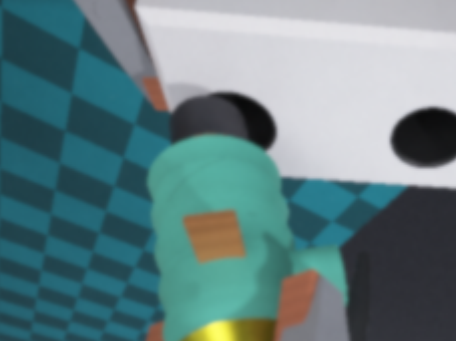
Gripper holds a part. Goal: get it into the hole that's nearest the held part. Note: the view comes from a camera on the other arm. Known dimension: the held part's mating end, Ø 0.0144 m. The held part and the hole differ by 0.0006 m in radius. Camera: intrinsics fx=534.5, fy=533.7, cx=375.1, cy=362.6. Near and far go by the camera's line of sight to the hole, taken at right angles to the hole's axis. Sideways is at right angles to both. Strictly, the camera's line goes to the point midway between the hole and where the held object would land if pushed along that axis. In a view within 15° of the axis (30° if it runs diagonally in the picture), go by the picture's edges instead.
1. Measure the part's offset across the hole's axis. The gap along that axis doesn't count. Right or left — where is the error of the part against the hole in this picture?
Left
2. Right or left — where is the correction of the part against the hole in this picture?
Right
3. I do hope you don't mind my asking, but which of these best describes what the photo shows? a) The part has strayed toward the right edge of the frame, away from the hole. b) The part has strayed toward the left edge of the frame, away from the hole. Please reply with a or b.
b
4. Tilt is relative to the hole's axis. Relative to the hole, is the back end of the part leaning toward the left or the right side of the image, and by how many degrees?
Toward the right side, 13 degrees
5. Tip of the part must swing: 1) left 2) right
2
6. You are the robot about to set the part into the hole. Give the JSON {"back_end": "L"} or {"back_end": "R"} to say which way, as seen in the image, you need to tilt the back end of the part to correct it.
{"back_end": "L"}
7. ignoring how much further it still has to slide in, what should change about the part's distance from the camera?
make it farther
